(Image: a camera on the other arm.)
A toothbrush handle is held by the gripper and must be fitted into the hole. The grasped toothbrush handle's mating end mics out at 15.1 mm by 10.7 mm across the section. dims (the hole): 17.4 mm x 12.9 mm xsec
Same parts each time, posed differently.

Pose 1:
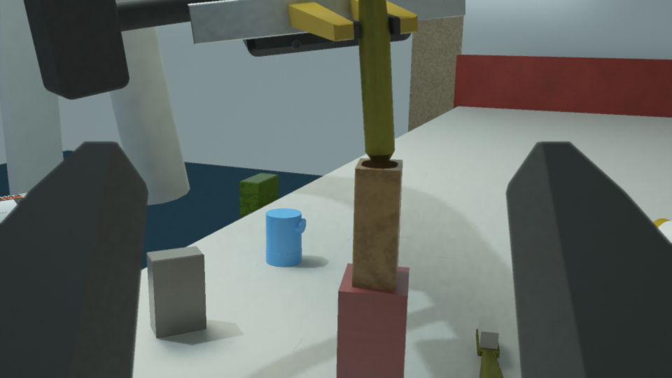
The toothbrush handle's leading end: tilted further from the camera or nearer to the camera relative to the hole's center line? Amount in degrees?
8° further
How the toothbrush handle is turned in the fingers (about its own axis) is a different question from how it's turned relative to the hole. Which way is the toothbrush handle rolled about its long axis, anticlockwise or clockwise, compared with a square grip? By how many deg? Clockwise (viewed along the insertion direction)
14° clockwise
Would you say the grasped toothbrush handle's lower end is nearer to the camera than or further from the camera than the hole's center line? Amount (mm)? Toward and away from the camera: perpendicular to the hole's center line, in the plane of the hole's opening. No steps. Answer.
4 mm further
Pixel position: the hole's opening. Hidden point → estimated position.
(379, 164)
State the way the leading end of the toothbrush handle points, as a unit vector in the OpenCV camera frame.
[0.08, 0.93, 0.36]

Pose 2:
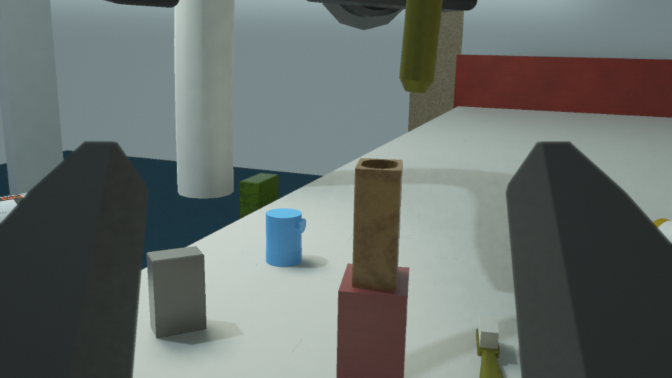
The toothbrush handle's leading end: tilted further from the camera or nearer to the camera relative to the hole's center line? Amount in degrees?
0°
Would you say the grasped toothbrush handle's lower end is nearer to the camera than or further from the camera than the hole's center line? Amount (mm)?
10 mm nearer
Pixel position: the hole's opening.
(379, 164)
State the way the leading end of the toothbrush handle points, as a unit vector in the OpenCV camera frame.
[-0.07, 0.97, 0.24]

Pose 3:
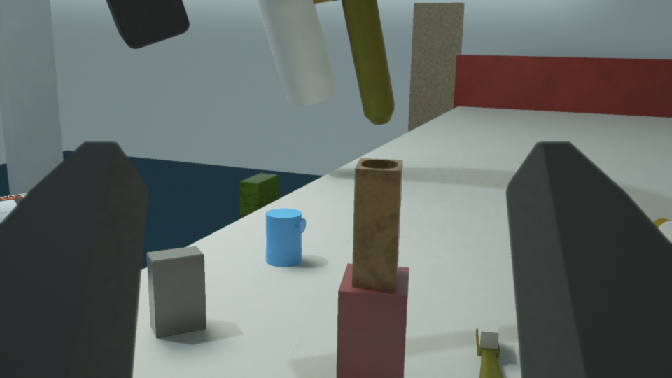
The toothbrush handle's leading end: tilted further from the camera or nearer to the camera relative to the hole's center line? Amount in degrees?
18° further
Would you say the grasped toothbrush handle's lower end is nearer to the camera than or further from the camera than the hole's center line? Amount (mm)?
0 mm
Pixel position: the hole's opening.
(379, 164)
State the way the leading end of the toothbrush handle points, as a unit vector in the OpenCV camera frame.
[0.21, 0.85, 0.49]

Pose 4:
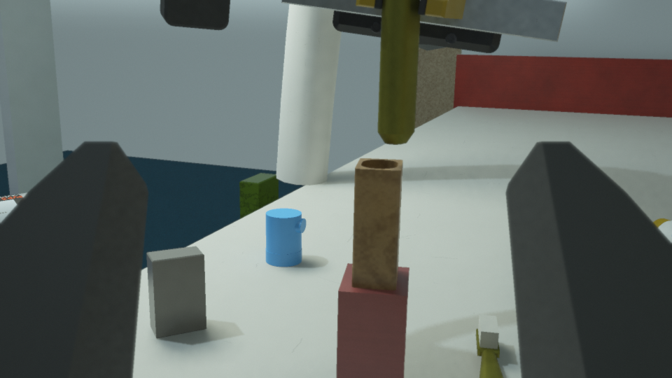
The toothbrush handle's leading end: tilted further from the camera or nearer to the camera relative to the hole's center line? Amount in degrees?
0°
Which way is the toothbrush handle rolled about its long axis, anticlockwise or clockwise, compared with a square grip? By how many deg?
26° clockwise
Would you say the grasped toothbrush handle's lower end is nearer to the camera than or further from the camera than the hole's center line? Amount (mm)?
1 mm nearer
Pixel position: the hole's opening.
(379, 164)
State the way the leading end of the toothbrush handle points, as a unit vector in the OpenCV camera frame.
[-0.02, 0.97, 0.23]

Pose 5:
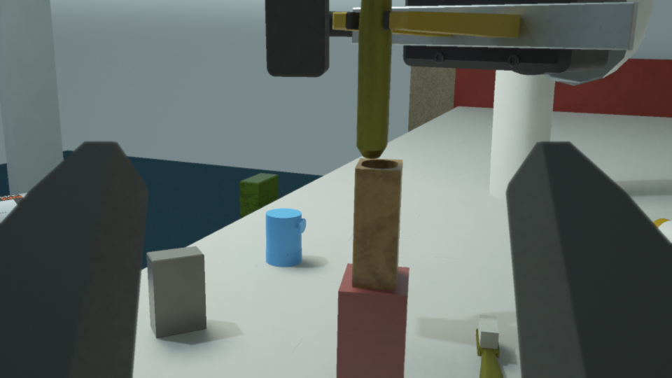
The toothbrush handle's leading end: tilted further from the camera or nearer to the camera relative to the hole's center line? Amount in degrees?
9° further
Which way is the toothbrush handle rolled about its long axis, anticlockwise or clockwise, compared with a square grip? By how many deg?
28° anticlockwise
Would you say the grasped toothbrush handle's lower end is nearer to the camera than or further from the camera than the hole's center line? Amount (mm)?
0 mm
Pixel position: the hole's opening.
(379, 164)
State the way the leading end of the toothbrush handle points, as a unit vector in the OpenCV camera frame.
[0.00, 0.92, 0.39]

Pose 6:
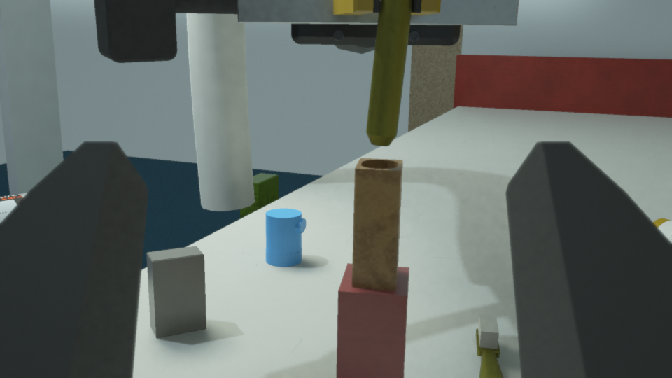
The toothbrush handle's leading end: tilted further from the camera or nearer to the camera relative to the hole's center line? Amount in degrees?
1° further
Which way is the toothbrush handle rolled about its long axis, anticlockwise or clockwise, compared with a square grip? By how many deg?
8° clockwise
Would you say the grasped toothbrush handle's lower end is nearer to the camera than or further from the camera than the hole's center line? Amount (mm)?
3 mm nearer
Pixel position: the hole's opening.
(379, 164)
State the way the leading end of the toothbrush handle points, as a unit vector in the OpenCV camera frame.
[-0.09, 0.96, 0.25]

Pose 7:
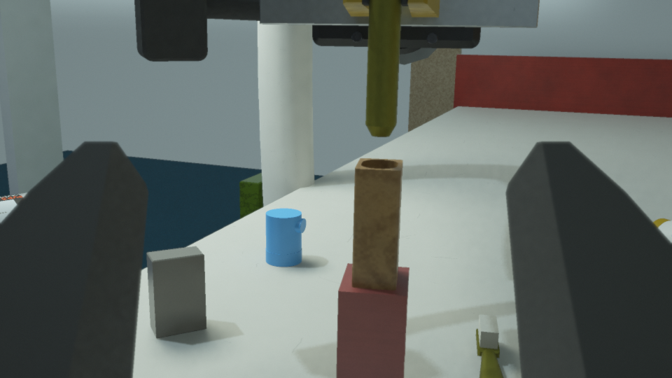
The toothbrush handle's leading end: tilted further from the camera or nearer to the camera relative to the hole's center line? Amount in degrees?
0°
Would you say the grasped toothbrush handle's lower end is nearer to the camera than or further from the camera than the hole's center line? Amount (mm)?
0 mm
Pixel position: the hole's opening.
(379, 164)
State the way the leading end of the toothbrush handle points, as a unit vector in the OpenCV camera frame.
[-0.02, 0.97, 0.23]

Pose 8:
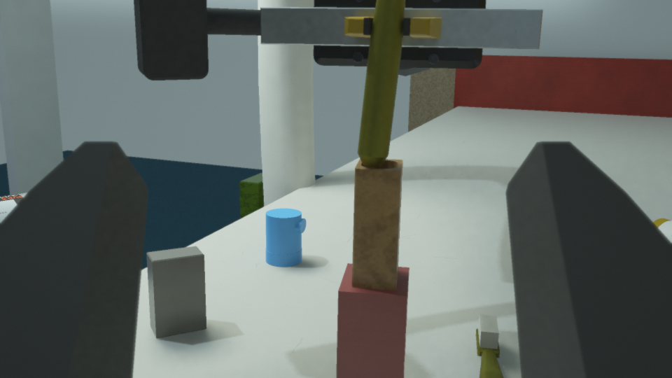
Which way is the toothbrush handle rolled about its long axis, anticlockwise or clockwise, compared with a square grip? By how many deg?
0°
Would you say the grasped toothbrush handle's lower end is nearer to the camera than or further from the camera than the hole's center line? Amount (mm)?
3 mm nearer
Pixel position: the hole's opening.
(379, 164)
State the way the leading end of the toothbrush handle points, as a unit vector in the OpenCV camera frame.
[-0.10, 0.97, 0.23]
